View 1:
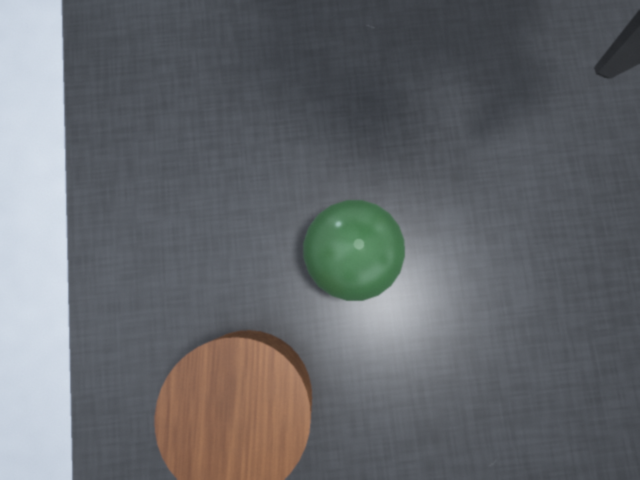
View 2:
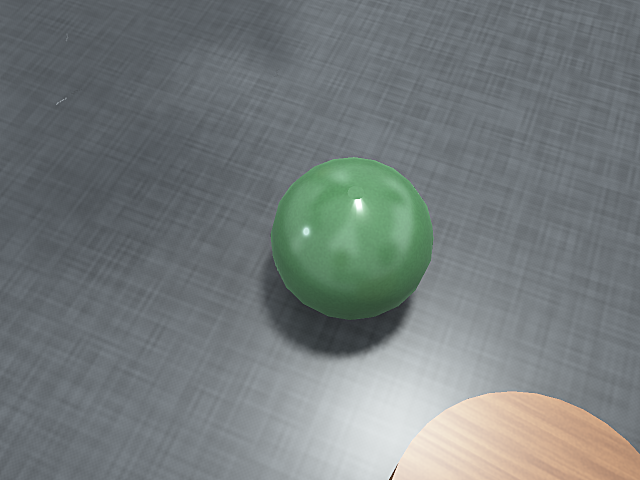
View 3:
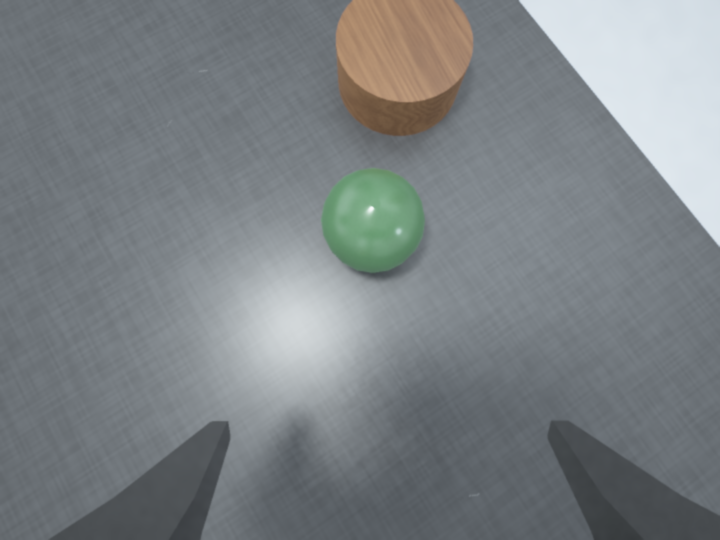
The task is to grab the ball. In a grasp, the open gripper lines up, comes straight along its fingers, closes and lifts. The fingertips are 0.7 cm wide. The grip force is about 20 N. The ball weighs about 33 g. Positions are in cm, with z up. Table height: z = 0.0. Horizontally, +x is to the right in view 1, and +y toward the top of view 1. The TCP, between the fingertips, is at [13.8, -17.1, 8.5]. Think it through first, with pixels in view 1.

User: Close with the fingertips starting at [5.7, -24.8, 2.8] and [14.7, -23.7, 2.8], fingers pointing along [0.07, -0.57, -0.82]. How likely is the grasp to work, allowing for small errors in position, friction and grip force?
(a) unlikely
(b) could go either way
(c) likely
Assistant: Open fingertips: [253, 258] and [449, 235]
Their height above the table: 2.8 cm
Way in: clear.
The fingers overlap it by 1.9 cm from their tips.
Width at the pads: 4.5 cm
Once gripped, the pads press on it about 15° from head-on.
Weight: about 33 g
Center of mass: [353, 250]
The pads can hold that.
Answer: c
